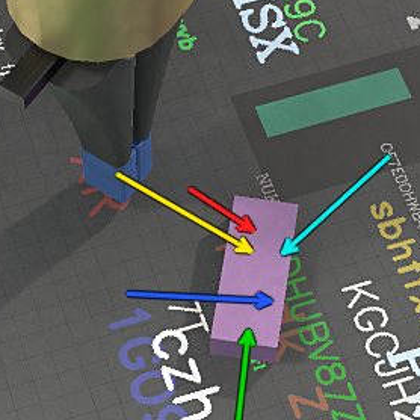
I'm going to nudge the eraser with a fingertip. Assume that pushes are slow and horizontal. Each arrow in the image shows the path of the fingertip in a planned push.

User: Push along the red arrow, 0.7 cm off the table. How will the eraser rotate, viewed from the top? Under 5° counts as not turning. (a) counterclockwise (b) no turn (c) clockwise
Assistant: c

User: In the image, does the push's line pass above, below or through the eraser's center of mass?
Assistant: Above it

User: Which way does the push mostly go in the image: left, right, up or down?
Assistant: right

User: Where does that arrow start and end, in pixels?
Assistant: From [190, 189] to [252, 229]
